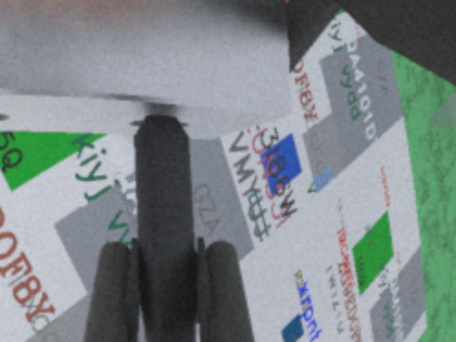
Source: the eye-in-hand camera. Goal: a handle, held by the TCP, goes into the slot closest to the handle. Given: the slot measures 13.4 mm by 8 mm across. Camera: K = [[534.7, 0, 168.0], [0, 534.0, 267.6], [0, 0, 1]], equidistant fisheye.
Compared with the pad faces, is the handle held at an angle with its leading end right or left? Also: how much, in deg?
Left, 2°
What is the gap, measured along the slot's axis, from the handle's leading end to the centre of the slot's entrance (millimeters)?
0.5 mm
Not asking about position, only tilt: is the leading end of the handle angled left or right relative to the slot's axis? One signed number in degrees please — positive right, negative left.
-2
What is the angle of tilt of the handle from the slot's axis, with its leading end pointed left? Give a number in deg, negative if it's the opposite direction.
2
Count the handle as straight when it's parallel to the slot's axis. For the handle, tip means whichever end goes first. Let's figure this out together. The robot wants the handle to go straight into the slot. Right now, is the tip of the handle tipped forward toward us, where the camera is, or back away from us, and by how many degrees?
Back away from us, 10 degrees.
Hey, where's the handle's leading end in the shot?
[160, 118]
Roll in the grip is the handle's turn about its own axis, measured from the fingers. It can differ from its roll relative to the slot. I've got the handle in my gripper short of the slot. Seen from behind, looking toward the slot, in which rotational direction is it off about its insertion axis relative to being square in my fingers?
Clockwise
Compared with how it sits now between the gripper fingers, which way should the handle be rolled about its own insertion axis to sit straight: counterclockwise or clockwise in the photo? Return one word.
counterclockwise
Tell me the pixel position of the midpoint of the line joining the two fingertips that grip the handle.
[168, 263]
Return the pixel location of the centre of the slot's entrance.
[159, 124]
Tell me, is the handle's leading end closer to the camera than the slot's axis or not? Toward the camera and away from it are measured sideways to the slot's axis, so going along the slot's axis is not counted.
Yes
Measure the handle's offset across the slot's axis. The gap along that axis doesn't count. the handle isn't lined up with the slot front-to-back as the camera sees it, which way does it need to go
back, away from the camera
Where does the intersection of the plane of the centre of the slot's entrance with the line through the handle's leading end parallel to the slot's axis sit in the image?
[160, 115]
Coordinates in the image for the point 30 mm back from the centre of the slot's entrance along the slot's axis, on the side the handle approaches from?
[160, 262]
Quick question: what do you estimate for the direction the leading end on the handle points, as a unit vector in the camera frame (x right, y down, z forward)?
[-0.05, -0.99, 0.09]
